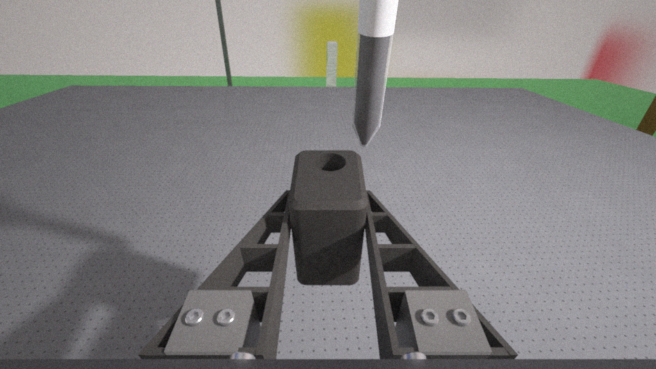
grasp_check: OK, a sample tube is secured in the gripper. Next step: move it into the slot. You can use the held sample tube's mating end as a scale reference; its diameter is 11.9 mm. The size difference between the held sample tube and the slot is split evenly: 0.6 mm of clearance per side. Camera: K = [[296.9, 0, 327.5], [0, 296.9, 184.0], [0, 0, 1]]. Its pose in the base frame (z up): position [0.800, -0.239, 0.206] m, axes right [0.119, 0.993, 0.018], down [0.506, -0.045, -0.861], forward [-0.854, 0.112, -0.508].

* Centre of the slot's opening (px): [330, 161]
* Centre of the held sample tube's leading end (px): [363, 144]
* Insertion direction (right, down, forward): [0.00, 0.77, 0.63]
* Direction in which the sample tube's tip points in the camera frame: [0.00, 0.72, 0.70]
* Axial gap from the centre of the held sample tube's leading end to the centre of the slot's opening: 1 mm
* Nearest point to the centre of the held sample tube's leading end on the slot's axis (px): [330, 160]
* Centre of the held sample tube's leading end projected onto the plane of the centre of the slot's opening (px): [363, 145]
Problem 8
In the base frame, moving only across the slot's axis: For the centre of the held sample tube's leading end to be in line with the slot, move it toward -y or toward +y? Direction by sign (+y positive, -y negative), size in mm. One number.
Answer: -16
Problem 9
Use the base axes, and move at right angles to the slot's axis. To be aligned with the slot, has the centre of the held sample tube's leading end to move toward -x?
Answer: No
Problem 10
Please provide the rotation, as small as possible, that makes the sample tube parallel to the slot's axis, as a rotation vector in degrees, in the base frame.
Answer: [-1, -5, 0]
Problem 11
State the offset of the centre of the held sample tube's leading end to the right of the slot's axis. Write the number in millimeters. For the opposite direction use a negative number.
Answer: 14
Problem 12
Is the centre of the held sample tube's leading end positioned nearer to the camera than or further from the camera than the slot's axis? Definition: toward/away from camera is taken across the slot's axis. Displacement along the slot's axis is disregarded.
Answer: Further
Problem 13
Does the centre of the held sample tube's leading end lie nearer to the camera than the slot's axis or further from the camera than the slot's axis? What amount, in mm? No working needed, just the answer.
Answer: 14 mm further
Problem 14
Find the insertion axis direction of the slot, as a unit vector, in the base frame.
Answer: [-0.15, 0.04, -0.99]
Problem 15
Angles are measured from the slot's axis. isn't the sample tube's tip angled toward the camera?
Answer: no
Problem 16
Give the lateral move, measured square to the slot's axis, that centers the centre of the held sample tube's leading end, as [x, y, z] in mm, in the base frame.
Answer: [10.4, -16.3, -2.1]
